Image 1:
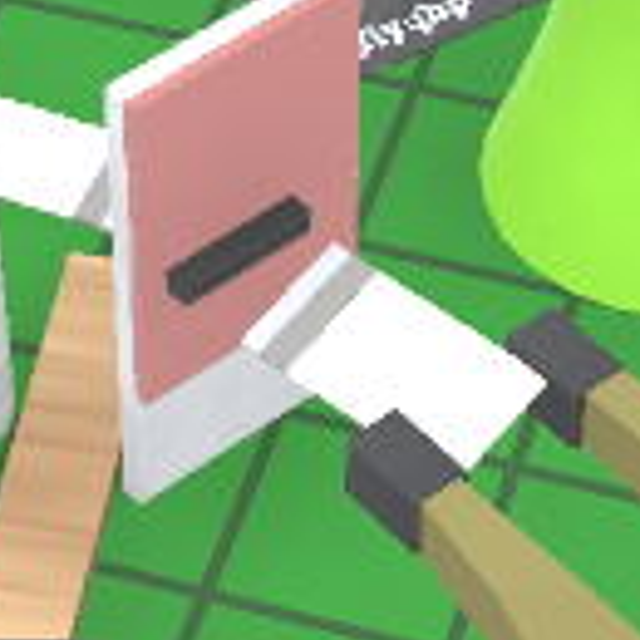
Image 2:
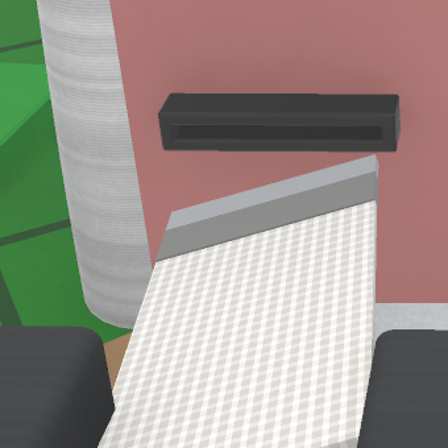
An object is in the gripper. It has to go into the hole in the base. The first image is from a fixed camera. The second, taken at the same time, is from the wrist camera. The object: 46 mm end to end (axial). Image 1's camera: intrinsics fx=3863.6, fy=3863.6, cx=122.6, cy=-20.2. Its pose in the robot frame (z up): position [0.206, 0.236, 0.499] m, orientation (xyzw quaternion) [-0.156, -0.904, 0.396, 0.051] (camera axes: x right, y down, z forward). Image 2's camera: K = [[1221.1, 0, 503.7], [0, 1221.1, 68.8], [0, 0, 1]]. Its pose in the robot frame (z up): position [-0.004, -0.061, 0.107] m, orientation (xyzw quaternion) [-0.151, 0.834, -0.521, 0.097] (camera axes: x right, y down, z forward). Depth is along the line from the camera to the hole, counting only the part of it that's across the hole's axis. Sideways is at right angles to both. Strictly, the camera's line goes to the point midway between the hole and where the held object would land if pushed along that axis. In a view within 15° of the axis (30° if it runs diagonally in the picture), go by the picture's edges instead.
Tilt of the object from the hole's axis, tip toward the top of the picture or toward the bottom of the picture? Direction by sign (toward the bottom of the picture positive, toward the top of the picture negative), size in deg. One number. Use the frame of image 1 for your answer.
7
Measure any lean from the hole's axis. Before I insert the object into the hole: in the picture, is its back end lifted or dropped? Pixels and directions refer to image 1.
Lifted
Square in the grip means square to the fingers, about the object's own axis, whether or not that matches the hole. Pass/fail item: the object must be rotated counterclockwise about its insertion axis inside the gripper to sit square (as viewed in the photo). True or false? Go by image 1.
False
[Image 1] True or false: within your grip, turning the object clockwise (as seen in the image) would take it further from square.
False
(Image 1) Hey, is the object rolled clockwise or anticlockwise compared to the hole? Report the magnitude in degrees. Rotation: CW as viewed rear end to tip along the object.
15 degrees anticlockwise
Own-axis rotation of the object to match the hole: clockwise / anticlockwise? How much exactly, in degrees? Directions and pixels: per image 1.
15 degrees clockwise
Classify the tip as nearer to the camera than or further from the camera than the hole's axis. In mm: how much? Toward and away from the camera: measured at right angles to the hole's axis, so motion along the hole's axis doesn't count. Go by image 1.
2 mm further
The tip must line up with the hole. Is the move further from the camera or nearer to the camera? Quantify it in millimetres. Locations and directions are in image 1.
2 mm nearer
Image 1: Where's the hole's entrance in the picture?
(250, 259)
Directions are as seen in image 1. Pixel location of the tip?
(287, 293)
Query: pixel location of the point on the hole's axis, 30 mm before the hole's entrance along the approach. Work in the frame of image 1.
(372, 367)
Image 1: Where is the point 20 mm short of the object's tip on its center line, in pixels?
(379, 352)
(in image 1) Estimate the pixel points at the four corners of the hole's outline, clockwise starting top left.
(193, 290), (305, 221), (305, 229), (193, 297)
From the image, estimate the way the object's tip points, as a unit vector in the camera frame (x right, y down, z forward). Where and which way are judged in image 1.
[-0.70, -0.42, 0.58]
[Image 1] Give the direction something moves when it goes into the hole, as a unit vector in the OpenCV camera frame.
[-0.62, -0.52, 0.59]
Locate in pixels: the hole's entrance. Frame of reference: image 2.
(277, 133)
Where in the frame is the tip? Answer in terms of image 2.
(275, 187)
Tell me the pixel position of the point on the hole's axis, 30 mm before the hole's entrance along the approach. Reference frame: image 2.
(214, 294)
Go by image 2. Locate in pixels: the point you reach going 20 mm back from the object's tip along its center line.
(256, 288)
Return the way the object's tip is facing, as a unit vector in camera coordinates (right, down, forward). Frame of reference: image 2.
[-0.09, -0.38, 0.92]
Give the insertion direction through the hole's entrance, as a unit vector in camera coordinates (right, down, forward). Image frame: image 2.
[0.02, -0.44, 0.90]
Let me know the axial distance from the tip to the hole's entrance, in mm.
8
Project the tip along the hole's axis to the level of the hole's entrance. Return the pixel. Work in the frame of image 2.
(288, 149)
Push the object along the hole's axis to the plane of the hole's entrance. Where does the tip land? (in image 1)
(255, 264)
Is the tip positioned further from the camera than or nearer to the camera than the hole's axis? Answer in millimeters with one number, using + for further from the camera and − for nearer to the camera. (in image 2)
1
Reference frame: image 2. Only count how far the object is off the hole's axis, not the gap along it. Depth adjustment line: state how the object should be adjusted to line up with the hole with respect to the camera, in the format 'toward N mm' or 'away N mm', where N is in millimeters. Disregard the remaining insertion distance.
toward 1 mm
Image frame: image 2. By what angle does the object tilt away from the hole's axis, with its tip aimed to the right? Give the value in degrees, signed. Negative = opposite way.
-4
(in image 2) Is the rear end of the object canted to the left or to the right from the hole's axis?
Right
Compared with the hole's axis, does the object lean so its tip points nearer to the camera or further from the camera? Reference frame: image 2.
Further
